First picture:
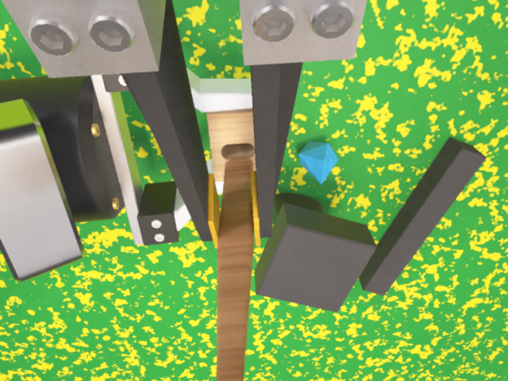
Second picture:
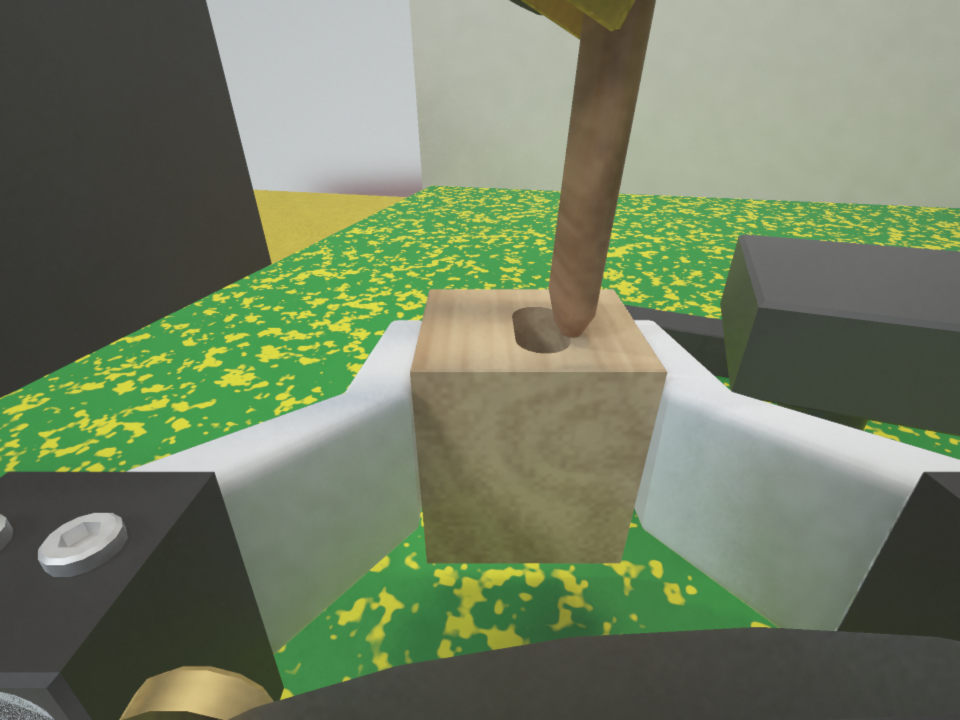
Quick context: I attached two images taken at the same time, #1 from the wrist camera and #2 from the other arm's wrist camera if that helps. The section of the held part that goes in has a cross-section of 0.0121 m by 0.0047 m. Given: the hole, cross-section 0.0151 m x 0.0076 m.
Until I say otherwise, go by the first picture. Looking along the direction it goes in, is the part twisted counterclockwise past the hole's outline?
Yes.
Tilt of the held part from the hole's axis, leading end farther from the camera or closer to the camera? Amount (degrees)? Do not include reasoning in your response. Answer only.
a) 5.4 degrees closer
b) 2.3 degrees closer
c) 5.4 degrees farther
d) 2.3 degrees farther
b
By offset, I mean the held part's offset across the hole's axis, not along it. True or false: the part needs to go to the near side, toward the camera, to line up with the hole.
True
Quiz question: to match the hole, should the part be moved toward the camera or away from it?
Toward it
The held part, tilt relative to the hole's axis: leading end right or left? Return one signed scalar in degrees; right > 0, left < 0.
1.1
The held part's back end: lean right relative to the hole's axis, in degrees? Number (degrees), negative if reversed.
-1.1
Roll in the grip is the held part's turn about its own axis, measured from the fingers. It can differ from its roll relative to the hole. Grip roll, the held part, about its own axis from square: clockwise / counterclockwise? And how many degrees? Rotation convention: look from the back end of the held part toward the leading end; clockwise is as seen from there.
Counterclockwise, 5.4 degrees
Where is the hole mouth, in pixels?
(238, 151)
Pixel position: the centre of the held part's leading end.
(239, 159)
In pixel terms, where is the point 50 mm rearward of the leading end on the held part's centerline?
(236, 232)
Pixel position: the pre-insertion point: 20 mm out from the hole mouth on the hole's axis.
(237, 173)
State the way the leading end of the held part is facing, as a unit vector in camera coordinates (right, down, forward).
[-0.01, -0.55, 0.83]
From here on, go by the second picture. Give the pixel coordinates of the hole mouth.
(539, 327)
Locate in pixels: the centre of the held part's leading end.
(566, 325)
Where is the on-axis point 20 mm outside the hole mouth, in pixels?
(550, 182)
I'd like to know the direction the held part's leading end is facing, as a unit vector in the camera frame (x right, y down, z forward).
[-0.04, 0.84, 0.54]
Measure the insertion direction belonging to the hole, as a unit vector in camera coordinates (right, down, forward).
[0.00, 0.86, 0.52]
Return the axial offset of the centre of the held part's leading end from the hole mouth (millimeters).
0.3 mm
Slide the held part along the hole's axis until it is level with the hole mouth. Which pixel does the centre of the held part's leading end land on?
(566, 327)
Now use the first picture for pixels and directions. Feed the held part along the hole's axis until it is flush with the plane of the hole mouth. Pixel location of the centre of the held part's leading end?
(239, 159)
